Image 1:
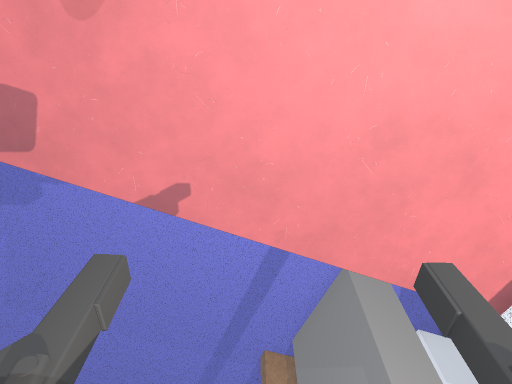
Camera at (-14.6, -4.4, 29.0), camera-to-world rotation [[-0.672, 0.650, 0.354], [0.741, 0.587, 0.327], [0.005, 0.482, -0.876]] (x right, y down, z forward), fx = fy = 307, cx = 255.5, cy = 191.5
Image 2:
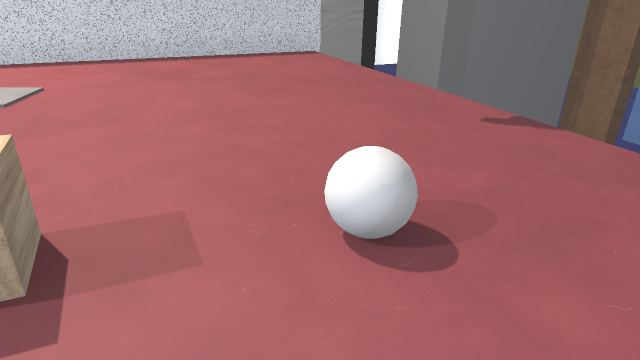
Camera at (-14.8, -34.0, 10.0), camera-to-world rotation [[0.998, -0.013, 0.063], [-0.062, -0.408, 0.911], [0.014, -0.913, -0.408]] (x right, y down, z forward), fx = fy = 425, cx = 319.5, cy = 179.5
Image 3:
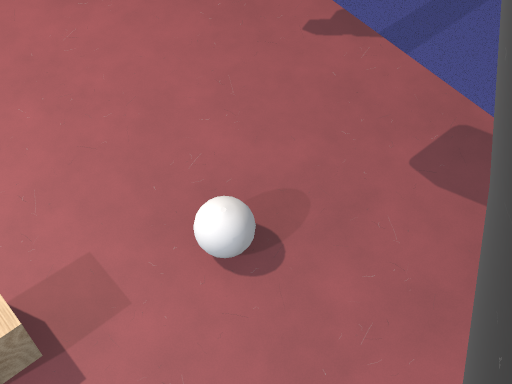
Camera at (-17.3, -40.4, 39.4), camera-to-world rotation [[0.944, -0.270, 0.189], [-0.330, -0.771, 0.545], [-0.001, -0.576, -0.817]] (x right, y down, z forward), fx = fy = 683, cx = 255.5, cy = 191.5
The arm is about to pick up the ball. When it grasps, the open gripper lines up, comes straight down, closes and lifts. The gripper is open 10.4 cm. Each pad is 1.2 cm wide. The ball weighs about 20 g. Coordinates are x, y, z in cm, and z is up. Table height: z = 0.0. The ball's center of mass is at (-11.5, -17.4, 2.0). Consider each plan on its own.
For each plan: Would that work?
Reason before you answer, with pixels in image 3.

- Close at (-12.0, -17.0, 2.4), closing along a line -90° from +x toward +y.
Open fingertips: (192, 160) and (239, 289)
Their height above the table: 2.4 cm
Way in: clear.
The fingers overlap it by 1.6 cm from their tips.
Width at the pads: 3.8 cm
Once gripped, the pads press on it about 10° from head-on.
Weight: about 20 g
Center of mass: (224, 226), 0.5 cm horizontally from the middle of where it's gripped
The pads can hold that.
Answer: Yes.

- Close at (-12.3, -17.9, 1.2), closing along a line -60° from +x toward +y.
Open fingertips: (159, 199) and (277, 288)
Their height above the table: 1.2 cm
Way in: clear.
The fingers overlap it by 2.7 cm from their tips.
Width at the pads: 3.9 cm
Once gripped, the pads press on it about 10° from head-on.
Weight: about 20 g
Center of mass: (224, 226), 0.9 cm horizontally from the middle of where it's gripped
The pads can hold that.
Answer: Yes.
